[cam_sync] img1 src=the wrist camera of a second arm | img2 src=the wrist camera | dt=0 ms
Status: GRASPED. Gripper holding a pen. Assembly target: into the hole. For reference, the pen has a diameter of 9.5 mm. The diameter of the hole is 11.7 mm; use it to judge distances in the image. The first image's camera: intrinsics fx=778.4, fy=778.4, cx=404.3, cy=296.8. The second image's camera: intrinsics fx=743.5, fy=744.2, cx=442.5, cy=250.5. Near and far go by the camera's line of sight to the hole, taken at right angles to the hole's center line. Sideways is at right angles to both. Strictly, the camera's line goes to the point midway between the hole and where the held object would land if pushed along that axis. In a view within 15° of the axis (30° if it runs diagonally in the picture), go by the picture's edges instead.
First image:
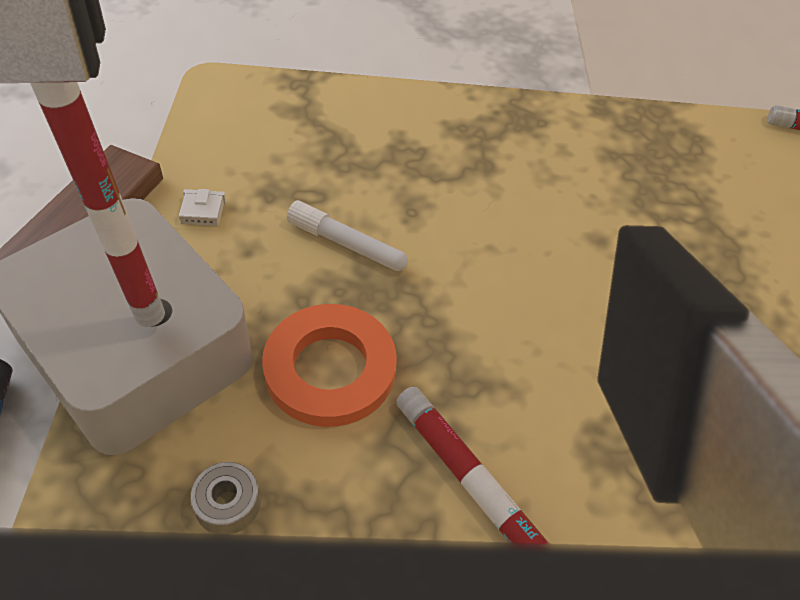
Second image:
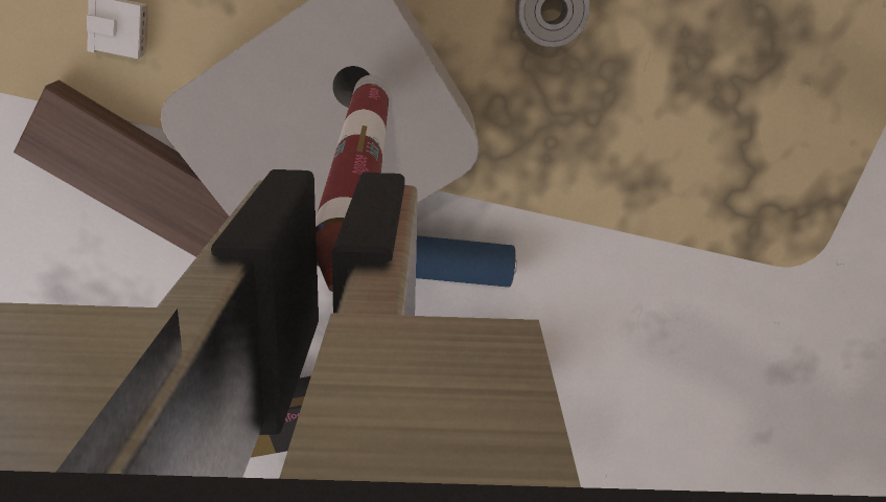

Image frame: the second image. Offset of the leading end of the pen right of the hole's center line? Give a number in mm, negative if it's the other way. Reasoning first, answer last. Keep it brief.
Leading end at x=372, y=91, hole at x=353, y=87
Gap along the axis ≈ 5.1 mm
Pushed straight in, it lands at x=373, y=88
Its miss has a component of 19.5 px right
Scale that way ≈ 3.66 px/mm
Offset = 19.5 / 3.66 = 5.3 mm
Answer: 5.3

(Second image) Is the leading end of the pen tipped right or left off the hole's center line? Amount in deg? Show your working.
Leading end at x=372, y=91
50 mm back along its center line: x=360, y=148
If it were straight, that would be at x=354, y=141
The difference has a component of 5.3 px right
At about 4.86 px/mm, that's 5.3 / 4.86 = 1.1 mm
Its back end leans asin(1.1 / 50) = 1° that way, so its leading end points left
Answer: Left, 1 degree

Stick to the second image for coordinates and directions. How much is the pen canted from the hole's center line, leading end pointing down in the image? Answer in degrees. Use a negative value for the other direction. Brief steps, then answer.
Leading end at x=372, y=91
50 mm back along its center line: x=360, y=148
If it were straight, that would be at x=354, y=141
The difference has a component of 6.9 px down in the image
At about 4.73 px/mm, that's 6.9 / 4.73 = 1.5 mm
Its back end leans asin(1.5 / 50) = 2° that way, so its leading end points up in the image
Answer: -2
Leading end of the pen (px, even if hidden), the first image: x=150, y=316
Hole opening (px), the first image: x=154, y=312
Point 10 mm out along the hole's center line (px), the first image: x=148, y=293
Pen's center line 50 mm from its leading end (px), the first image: x=107, y=211
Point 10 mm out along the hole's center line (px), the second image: x=350, y=95
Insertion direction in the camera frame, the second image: [-0.02, -0.40, 0.92]
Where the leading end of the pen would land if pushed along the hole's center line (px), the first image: x=153, y=325
